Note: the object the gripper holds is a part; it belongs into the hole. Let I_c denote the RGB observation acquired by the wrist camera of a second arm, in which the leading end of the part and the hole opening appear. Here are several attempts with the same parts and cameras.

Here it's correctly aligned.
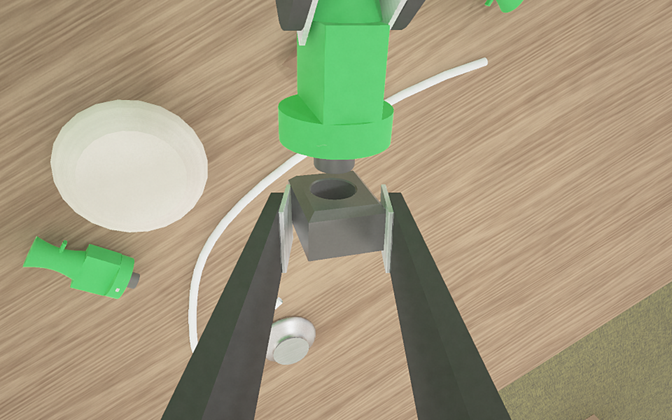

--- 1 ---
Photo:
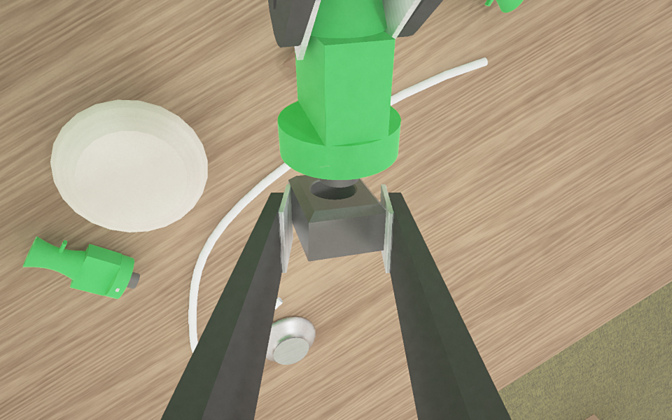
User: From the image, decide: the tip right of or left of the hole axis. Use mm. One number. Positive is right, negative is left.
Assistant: +1.7
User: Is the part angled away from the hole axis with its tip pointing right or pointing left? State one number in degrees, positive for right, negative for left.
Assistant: +2
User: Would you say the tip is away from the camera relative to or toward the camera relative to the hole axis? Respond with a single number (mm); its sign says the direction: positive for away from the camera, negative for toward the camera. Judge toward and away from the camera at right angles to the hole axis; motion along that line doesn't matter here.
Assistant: -7.4
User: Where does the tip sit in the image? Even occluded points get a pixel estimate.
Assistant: [339, 176]
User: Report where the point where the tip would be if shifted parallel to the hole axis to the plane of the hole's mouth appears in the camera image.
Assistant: [338, 199]

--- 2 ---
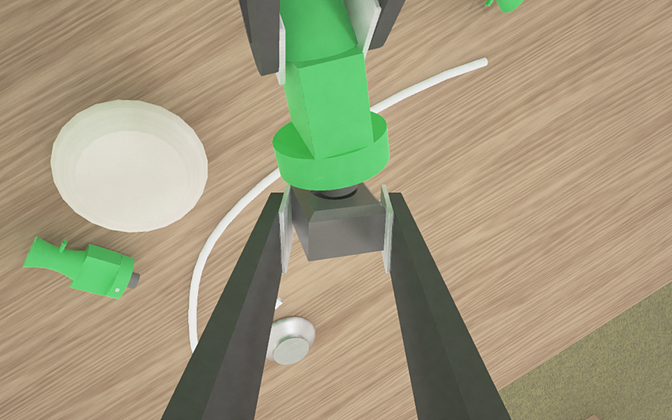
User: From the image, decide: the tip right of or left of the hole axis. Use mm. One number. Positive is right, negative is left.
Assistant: +1.6
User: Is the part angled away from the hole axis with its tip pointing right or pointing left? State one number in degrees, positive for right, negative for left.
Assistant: +10
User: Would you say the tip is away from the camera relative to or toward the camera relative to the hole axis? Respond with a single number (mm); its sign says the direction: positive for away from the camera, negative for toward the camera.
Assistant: -2.2
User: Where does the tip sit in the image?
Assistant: [338, 186]
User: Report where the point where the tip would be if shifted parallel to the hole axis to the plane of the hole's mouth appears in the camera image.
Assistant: [338, 191]

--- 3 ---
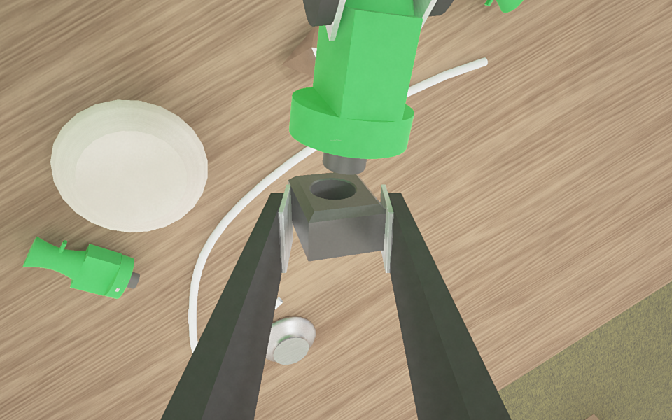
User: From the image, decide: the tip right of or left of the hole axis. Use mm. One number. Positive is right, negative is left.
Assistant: +2.9
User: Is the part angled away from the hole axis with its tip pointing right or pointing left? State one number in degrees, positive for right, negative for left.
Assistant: -6
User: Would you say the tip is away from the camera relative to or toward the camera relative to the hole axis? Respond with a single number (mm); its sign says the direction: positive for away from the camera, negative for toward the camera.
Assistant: -7.9
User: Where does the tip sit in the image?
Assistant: [343, 166]
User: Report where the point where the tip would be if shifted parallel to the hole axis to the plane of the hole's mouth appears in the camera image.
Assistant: [342, 200]

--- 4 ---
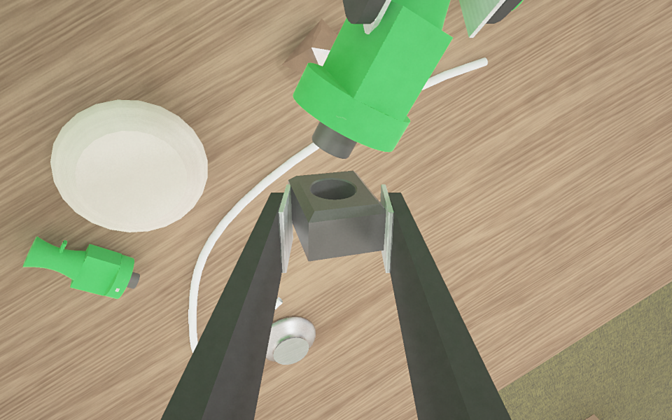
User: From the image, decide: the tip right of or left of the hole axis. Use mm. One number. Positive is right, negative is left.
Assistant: -1.5
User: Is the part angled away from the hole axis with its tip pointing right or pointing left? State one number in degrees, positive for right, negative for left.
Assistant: -26
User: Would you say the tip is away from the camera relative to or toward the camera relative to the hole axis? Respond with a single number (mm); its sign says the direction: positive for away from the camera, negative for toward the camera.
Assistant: -1.1
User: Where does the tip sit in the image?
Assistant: [329, 148]
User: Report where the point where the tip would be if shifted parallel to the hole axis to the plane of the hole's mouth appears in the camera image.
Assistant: [328, 189]

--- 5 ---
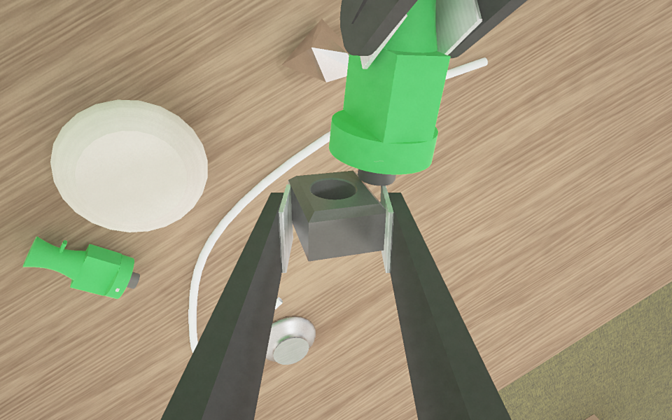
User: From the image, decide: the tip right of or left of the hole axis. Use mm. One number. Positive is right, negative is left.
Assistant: +13.9
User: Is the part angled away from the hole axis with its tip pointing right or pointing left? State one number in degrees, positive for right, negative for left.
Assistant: -4
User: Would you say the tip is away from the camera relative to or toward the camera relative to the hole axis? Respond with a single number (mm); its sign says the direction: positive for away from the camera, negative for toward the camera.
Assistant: +8.7
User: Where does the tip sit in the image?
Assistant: [376, 177]
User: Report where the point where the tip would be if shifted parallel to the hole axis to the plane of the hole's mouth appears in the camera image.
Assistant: [376, 179]

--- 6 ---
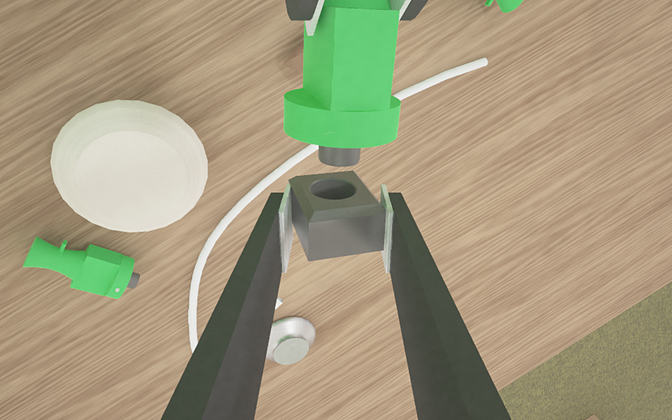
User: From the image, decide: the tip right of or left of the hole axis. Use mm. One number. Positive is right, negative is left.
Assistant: +1.4
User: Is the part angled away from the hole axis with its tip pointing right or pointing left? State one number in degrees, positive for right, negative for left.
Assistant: -1
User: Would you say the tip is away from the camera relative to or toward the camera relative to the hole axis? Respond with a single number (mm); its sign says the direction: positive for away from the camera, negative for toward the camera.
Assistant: -1.5
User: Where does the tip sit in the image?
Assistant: [338, 159]
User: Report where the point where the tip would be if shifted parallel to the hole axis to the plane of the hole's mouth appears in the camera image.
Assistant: [337, 190]
